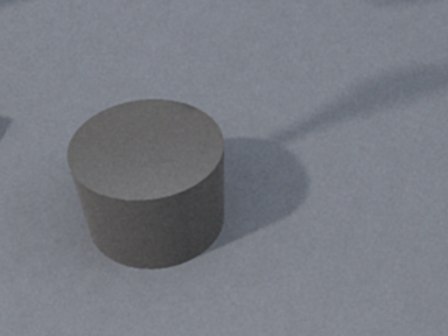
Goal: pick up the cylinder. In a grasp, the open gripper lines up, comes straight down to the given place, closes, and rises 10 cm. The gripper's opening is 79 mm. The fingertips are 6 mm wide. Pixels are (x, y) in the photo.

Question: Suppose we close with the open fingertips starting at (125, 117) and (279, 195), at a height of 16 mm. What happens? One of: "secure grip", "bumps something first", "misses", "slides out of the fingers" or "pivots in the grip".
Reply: slides out of the fingers
